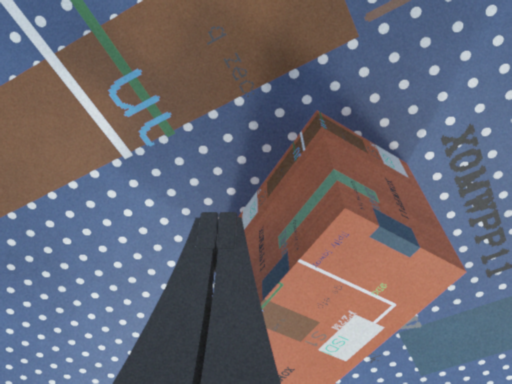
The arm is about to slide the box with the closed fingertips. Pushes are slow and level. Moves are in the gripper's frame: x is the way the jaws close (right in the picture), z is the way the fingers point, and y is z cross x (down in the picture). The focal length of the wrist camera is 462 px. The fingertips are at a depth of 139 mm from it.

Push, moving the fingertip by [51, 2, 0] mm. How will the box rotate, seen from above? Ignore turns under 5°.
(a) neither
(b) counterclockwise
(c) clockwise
c

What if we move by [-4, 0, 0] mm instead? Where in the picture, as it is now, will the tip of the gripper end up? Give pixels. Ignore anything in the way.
[206, 224]

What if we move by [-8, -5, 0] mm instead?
[193, 210]
